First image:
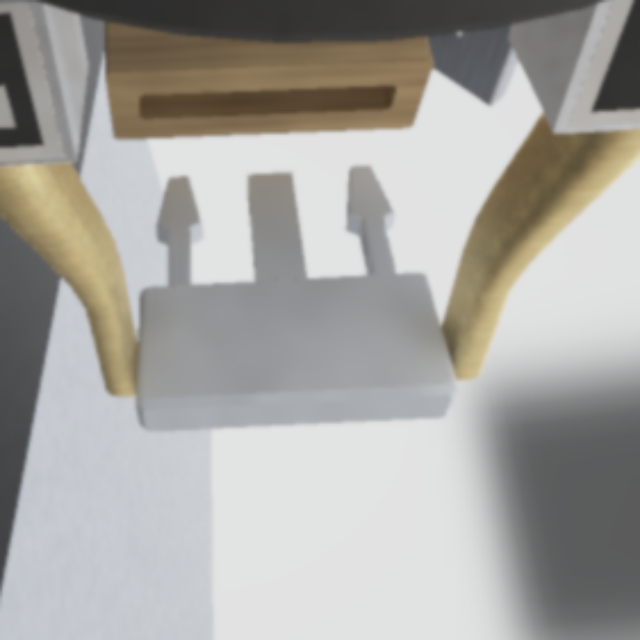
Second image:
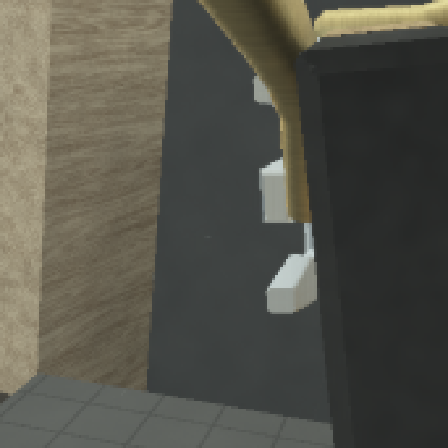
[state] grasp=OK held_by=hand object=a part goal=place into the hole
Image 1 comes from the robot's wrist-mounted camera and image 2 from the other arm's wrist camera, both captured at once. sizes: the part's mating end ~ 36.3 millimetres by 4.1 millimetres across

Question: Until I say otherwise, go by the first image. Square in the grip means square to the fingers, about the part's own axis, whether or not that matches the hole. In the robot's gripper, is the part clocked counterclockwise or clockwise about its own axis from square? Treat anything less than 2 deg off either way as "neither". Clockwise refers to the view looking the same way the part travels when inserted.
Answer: neither

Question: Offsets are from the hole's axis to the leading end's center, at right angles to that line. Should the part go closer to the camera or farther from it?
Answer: Closer

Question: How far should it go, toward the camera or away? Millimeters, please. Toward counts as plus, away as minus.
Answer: +15.8 mm
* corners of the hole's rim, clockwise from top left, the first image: [137, 95], [398, 85], [390, 109], [139, 119]
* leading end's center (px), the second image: [274, 196]
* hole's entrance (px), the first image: [266, 102]
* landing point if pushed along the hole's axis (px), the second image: [273, 199]
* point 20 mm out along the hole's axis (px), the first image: [279, 215]
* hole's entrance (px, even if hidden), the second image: [393, 199]

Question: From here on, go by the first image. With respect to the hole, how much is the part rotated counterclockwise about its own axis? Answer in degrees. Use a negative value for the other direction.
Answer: 3
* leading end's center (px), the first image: [269, 180]
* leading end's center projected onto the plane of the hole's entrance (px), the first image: [268, 173]
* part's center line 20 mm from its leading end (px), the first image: [279, 269]

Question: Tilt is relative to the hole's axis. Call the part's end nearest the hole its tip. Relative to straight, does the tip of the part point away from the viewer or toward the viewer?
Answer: away

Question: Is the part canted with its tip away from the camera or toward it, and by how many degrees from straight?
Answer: Tip away from the camera, 12°
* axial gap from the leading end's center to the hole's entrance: 1.4 mm

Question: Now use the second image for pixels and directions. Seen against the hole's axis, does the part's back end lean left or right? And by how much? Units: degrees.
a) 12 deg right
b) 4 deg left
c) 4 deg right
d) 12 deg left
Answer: a

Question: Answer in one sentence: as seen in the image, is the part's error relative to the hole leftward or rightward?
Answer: Its error is leftward.
